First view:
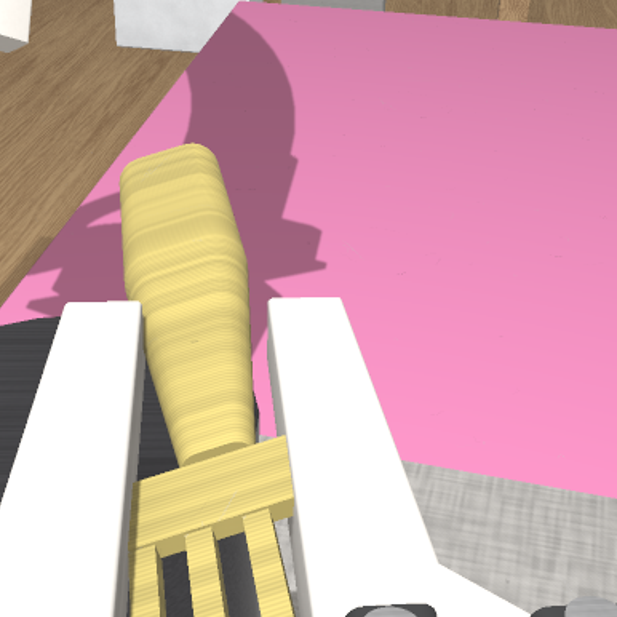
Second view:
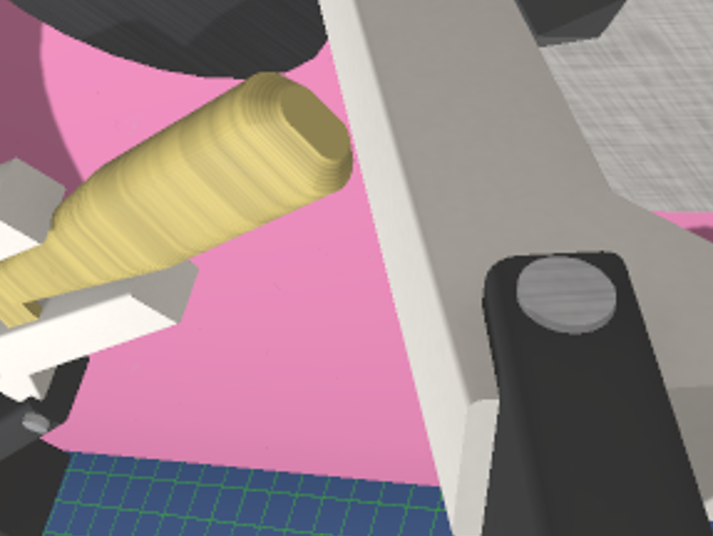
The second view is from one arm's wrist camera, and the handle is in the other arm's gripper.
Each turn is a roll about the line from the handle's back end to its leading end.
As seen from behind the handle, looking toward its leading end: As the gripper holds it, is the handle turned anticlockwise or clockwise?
anticlockwise

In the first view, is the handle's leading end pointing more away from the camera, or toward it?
away

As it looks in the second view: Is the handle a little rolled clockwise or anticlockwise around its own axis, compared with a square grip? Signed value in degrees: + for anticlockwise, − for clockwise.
-16

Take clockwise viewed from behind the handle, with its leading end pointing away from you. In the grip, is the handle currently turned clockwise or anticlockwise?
anticlockwise

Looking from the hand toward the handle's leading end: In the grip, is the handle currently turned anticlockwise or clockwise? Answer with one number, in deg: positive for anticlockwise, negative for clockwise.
+16
